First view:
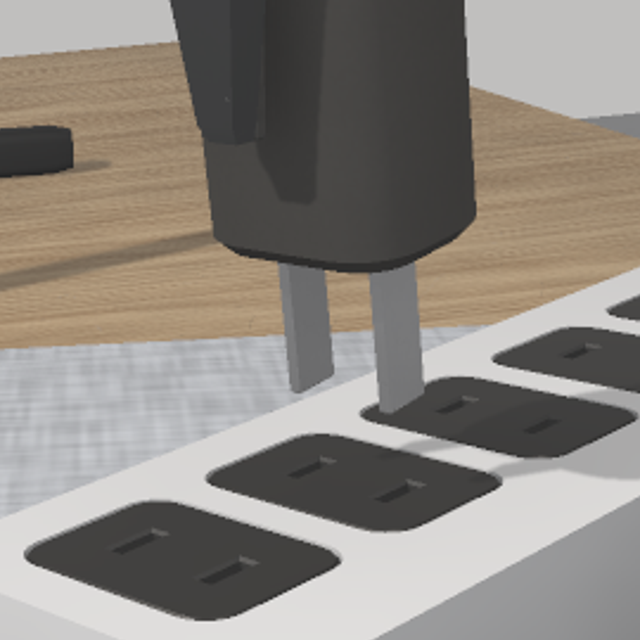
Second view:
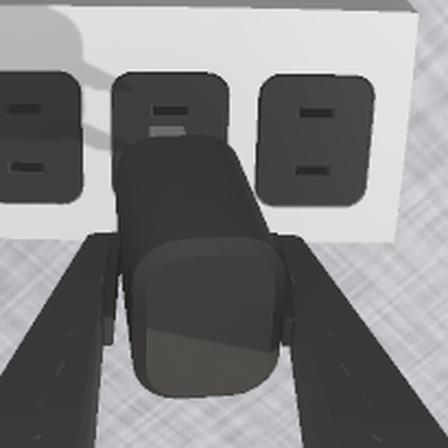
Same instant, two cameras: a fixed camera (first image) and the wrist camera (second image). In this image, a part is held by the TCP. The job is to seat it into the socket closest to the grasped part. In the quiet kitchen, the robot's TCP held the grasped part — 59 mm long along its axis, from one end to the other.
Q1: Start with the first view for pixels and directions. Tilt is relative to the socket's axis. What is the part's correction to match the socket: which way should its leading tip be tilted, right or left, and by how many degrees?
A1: Left, 4.2 degrees

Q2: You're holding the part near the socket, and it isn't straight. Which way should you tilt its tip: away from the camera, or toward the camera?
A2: toward

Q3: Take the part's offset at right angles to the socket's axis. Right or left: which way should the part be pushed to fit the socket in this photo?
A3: It should be pushed to the left.

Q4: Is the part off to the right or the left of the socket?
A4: It's off to the right.
